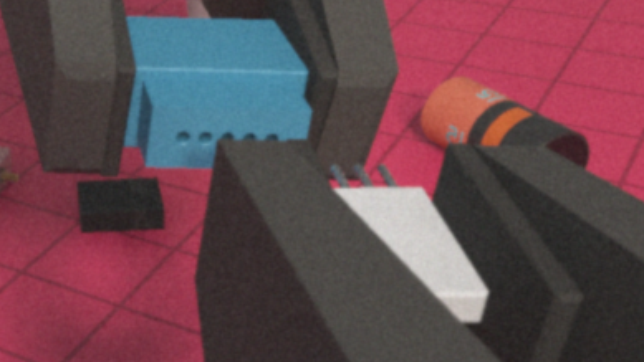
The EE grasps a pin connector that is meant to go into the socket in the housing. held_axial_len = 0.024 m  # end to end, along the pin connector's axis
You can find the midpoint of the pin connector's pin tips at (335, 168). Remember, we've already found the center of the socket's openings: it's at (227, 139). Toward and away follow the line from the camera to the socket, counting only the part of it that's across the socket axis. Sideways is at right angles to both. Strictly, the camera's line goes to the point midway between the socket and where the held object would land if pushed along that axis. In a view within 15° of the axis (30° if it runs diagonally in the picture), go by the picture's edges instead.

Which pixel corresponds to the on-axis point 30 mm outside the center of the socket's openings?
(299, 293)
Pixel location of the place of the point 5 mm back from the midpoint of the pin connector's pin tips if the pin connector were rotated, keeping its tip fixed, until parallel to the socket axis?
(349, 191)
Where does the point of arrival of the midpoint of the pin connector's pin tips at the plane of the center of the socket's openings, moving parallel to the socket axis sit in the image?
(321, 145)
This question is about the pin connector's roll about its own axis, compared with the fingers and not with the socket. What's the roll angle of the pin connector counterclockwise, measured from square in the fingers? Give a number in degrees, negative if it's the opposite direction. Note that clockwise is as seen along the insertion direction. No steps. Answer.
+3
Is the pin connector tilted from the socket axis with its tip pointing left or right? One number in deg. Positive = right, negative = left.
+2
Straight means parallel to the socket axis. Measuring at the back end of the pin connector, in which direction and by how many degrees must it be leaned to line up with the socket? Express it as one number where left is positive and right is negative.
-2°
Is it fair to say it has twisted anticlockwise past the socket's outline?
Yes
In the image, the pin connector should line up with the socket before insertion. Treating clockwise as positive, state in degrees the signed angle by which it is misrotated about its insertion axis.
-3°
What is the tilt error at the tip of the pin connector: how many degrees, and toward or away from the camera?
3° toward the camera
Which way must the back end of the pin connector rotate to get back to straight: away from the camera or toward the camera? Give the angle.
Toward the camera, 3°
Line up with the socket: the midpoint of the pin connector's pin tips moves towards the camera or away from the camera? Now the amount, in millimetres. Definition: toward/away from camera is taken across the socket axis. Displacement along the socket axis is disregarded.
6.3 mm towards
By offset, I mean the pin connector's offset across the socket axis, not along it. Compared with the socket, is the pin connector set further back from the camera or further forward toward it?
Further back
